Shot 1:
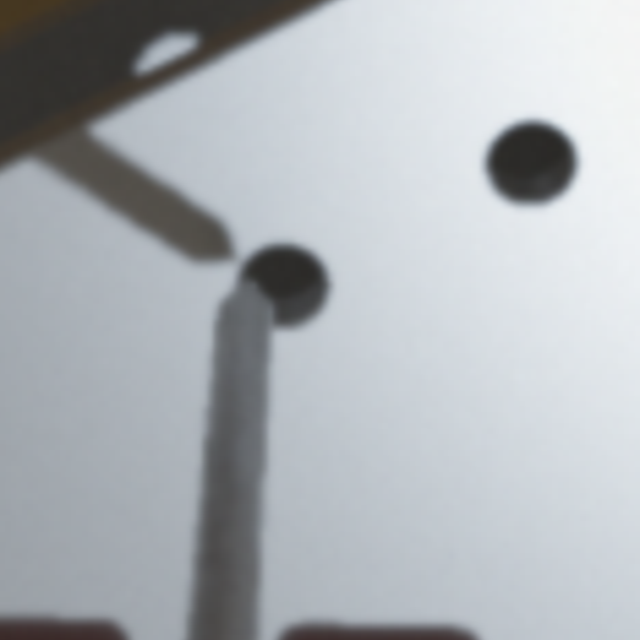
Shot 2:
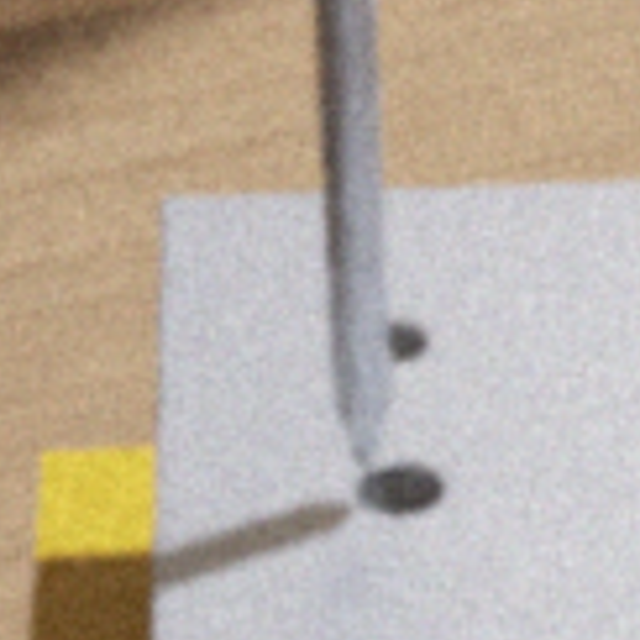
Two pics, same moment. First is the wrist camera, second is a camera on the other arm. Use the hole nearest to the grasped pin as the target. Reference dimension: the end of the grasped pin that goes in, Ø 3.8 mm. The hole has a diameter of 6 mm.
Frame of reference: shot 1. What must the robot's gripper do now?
Move the grasped pin 2.4 mm right and 1.4 mm farther from the camera. Then slide it straight in.

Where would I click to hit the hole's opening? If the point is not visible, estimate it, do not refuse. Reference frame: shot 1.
(283, 286)

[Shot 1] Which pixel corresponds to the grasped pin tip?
(247, 282)

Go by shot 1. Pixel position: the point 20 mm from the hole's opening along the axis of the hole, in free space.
(287, 413)

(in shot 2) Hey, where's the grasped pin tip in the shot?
(365, 472)

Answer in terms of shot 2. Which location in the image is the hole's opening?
(399, 487)

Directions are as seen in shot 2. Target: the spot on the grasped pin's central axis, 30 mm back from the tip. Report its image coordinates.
(348, 84)

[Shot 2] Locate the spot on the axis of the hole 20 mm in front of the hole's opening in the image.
(395, 236)

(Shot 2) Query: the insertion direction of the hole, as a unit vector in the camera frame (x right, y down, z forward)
[-0.05, 0.85, 0.53]

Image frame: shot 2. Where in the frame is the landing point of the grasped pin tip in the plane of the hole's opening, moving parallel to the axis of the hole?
(366, 501)

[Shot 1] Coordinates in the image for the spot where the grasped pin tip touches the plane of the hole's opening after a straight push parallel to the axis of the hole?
(246, 268)
